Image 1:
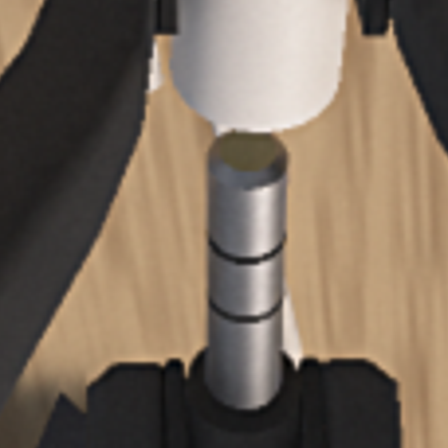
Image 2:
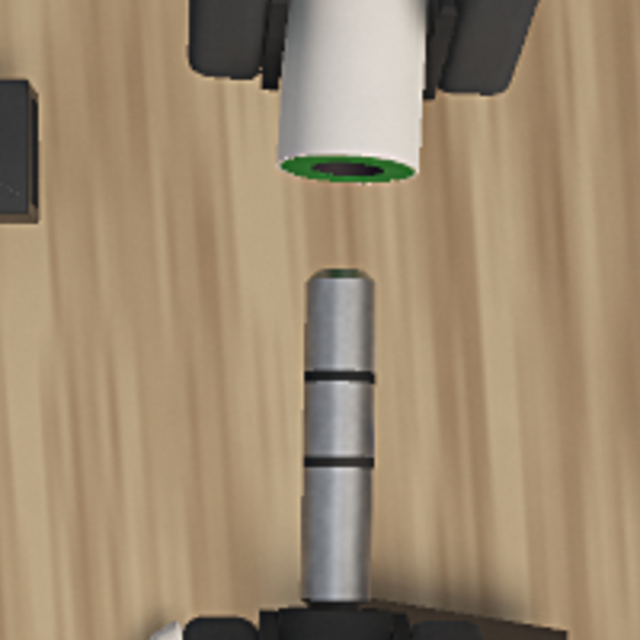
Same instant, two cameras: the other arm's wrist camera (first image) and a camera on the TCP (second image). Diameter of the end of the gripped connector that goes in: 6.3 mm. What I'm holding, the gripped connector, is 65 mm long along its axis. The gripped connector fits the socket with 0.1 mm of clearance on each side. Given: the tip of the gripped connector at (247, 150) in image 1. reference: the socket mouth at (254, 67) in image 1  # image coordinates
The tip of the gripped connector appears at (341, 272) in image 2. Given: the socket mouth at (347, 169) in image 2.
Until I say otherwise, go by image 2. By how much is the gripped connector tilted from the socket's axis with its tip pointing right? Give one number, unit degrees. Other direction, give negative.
-2
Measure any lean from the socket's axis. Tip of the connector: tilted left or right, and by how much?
Left by 2°
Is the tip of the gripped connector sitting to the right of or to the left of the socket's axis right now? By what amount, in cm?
0.00 cm
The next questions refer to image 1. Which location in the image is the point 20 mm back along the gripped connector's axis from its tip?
(244, 310)
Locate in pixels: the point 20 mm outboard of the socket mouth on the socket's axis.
(240, 239)
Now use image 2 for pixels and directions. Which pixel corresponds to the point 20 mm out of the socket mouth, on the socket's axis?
(334, 392)
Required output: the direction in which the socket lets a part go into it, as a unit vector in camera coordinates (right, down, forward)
[0.06, -1.00, 0.03]
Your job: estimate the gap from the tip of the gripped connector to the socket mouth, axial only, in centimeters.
0.92 cm
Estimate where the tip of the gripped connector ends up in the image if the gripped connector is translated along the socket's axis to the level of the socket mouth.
(347, 169)
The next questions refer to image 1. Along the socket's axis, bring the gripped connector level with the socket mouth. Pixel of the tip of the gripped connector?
(254, 67)
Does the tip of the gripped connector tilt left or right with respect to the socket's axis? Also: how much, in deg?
Left, 2 deg
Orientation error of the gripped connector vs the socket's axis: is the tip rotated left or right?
Left
